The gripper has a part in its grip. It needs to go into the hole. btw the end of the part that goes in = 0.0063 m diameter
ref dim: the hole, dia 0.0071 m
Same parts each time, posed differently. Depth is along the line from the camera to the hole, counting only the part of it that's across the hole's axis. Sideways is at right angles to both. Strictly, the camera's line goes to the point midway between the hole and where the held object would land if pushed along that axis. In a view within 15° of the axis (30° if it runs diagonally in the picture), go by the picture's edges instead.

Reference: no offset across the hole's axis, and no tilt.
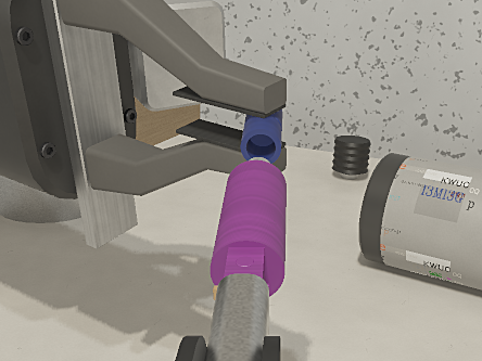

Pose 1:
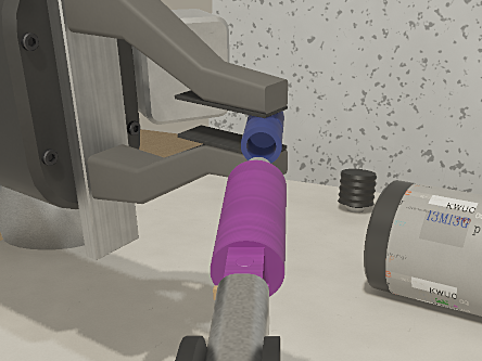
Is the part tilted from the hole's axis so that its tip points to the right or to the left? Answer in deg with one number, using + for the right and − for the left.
-2

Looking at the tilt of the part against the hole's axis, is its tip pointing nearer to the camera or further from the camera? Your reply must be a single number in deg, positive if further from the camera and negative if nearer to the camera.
-4
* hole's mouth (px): [261, 146]
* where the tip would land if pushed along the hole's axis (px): [261, 152]

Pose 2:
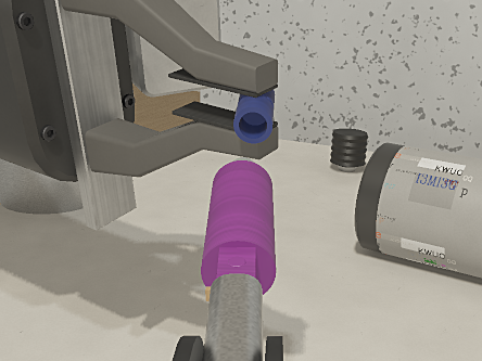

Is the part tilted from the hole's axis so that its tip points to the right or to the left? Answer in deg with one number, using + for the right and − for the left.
-3

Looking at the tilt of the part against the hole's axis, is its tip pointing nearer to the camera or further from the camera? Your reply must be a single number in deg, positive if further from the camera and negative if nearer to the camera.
1
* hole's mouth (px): [253, 125]
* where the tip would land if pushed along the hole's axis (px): [248, 134]

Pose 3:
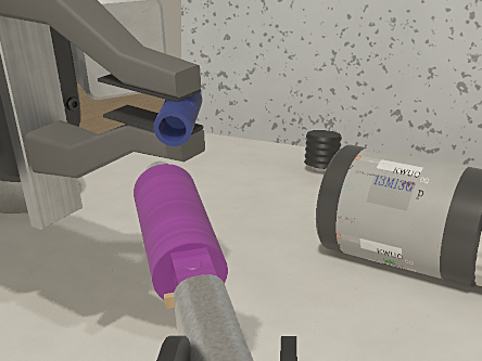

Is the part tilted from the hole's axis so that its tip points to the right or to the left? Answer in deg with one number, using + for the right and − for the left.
-16
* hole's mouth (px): [172, 129]
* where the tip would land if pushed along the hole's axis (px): [179, 125]

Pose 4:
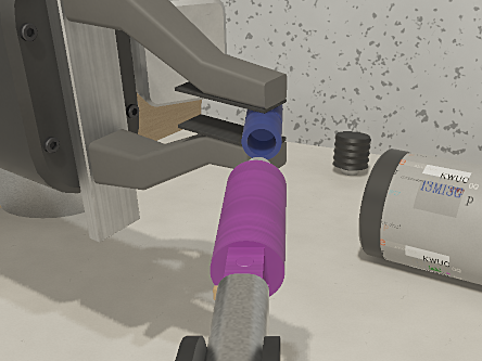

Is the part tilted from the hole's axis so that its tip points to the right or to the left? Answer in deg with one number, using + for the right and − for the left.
0

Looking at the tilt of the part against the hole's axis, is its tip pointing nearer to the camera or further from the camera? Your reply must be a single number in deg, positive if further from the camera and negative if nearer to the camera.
0
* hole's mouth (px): [261, 142]
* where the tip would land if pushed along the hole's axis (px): [261, 142]

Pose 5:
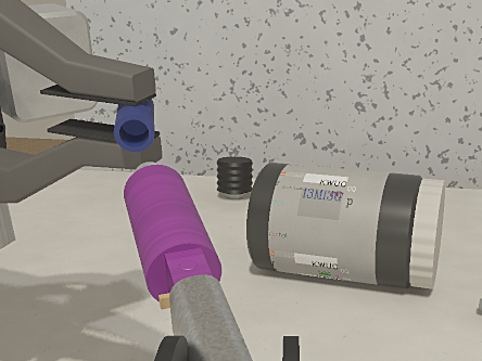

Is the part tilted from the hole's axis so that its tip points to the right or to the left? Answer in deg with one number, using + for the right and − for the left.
-9

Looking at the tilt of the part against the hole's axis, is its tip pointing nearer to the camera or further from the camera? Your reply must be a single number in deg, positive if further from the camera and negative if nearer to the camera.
-2
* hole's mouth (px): [134, 133]
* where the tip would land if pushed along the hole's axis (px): [149, 139]

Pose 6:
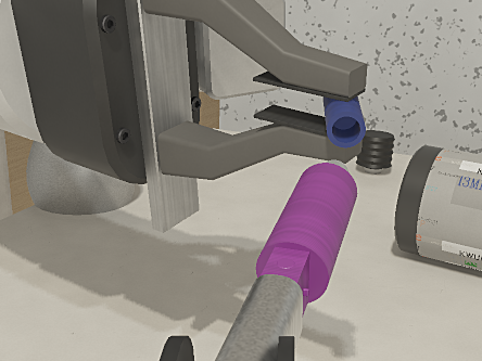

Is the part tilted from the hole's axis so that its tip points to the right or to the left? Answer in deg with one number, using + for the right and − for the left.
14
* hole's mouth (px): [346, 129]
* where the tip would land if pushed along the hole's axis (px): [330, 135]

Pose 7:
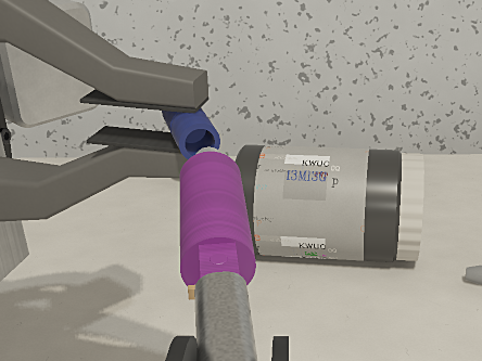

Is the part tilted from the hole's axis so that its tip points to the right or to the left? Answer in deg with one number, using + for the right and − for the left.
11
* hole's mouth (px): [199, 143]
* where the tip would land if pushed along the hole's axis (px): [199, 142]
